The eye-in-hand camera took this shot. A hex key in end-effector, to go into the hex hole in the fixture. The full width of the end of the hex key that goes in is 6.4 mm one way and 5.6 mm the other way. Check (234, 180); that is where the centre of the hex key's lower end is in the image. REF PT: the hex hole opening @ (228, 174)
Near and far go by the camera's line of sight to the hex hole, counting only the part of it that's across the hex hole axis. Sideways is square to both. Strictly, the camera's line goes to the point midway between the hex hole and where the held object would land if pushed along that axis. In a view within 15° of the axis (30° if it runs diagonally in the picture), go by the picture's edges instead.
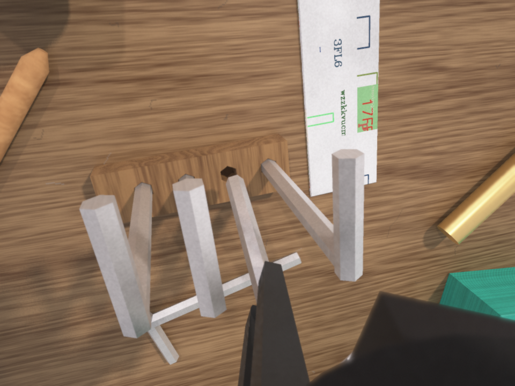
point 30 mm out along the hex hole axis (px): (245, 207)
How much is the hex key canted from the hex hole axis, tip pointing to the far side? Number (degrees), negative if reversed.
-20
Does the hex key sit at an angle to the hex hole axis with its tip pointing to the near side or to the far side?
near side
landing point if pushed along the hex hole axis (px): (227, 168)
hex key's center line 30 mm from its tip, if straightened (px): (254, 218)
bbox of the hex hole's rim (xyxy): [220, 166, 236, 182]
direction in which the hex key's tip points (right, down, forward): [-0.23, -0.70, 0.68]
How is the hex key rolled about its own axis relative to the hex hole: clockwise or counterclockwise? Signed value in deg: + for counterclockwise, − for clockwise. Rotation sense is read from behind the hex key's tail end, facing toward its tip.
-21
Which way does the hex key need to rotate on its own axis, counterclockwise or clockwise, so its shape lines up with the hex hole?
counterclockwise
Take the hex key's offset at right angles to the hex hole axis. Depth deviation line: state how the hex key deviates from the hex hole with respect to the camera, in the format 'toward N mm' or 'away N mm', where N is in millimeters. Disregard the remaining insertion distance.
toward 2.4 mm
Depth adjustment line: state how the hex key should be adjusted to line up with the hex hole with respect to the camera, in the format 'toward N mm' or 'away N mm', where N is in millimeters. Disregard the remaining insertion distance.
away 2.4 mm
